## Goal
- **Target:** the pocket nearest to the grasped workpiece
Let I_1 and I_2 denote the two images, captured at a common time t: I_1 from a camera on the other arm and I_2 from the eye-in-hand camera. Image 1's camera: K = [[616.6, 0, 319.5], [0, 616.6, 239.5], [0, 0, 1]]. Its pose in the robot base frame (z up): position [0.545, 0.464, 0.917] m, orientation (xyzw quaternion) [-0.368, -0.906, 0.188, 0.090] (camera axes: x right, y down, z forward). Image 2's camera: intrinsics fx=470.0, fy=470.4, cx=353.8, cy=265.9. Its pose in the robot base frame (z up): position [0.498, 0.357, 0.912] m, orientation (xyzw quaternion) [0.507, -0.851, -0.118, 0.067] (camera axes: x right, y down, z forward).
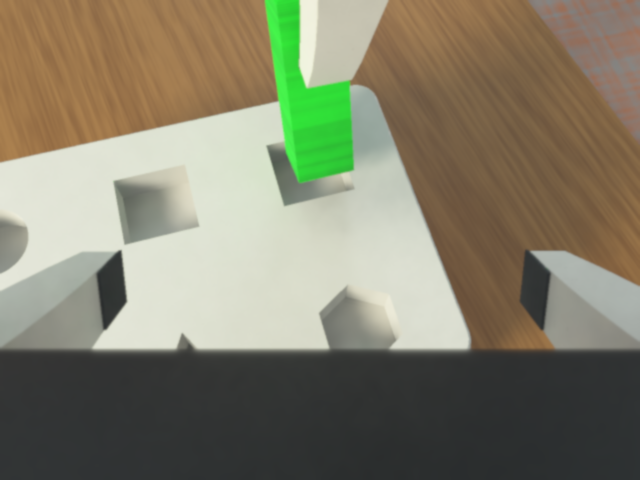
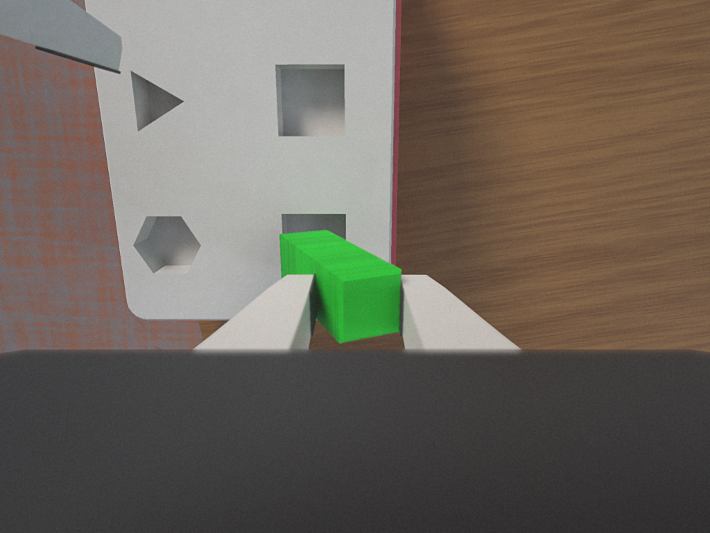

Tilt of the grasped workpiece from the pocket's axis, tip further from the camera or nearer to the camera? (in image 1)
Nearer
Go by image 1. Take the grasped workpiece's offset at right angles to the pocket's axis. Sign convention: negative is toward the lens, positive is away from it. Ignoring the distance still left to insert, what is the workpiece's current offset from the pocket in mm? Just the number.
-2.6
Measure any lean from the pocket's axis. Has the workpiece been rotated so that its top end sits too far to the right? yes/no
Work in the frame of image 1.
no
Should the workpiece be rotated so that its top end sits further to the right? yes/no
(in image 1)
yes
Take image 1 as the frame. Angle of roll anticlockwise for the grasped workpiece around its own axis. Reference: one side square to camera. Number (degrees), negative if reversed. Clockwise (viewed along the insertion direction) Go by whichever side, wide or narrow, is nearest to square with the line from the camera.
12
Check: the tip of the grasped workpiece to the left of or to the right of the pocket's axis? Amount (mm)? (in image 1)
Right, 3.1 mm
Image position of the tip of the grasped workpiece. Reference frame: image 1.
(319, 162)
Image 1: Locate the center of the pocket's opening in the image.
(309, 166)
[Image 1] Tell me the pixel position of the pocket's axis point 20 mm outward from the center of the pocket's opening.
(310, 133)
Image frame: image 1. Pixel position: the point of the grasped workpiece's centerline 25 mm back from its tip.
(312, 93)
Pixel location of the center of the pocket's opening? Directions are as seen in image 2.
(314, 245)
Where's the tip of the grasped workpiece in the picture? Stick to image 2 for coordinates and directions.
(303, 255)
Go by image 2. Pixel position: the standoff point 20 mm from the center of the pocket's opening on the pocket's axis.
(309, 258)
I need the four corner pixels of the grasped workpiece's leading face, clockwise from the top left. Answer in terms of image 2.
(280, 235), (324, 231), (324, 274), (282, 279)
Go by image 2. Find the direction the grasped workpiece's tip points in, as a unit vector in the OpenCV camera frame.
[-0.41, -0.26, 0.88]
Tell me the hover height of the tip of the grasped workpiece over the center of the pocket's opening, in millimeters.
7.1 mm
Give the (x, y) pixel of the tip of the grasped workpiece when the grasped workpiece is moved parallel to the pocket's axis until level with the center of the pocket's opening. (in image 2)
(305, 250)
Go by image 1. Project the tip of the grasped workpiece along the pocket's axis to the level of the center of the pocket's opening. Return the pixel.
(318, 174)
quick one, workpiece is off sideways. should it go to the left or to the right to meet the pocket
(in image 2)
to the right
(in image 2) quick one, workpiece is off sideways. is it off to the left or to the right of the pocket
to the left
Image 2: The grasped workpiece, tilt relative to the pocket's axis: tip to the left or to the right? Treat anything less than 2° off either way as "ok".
Left
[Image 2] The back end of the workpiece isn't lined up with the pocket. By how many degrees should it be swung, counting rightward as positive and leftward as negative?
-24°
